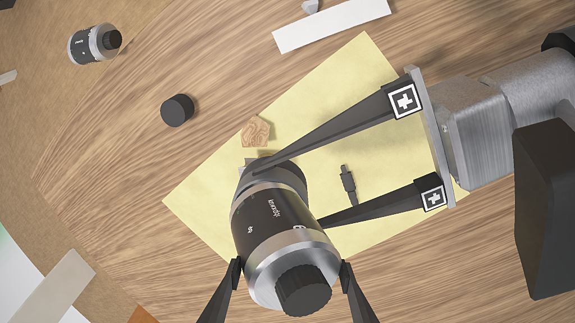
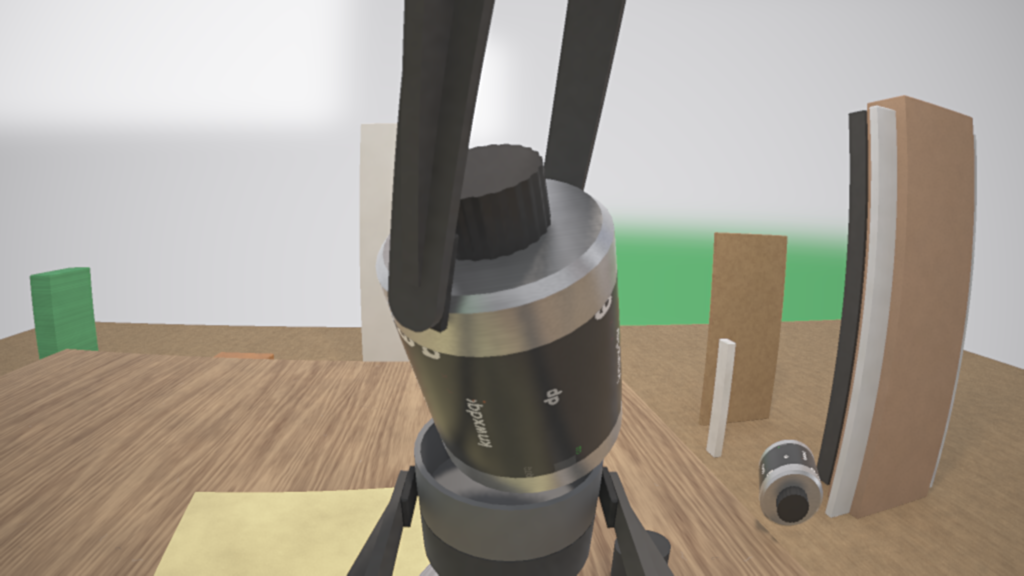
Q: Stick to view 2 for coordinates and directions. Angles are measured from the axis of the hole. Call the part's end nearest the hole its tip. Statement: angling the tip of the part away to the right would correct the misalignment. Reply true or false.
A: false
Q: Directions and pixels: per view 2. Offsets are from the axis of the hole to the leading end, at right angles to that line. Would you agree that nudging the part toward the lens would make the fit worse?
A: Yes
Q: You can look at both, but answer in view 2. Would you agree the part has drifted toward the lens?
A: Yes
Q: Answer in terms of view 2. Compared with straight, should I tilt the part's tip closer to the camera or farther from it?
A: Closer to the camera.
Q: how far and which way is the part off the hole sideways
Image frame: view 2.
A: 6 mm right
